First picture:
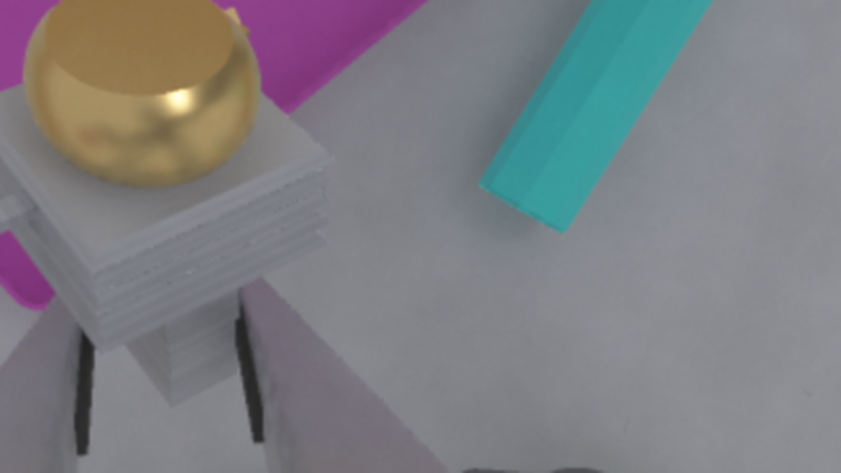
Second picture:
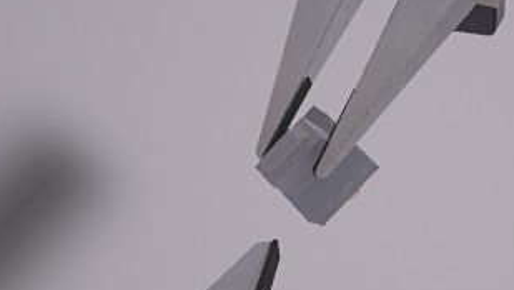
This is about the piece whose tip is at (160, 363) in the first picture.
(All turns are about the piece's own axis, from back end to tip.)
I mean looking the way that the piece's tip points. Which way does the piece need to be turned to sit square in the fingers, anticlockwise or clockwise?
clockwise
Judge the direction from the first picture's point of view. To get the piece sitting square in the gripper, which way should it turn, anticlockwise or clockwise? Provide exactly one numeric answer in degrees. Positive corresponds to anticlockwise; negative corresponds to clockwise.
-28
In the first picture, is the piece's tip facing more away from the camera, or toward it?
away
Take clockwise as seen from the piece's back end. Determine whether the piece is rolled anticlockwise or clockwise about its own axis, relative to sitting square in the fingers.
anticlockwise
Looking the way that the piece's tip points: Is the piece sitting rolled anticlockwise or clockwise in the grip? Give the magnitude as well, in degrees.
28° anticlockwise
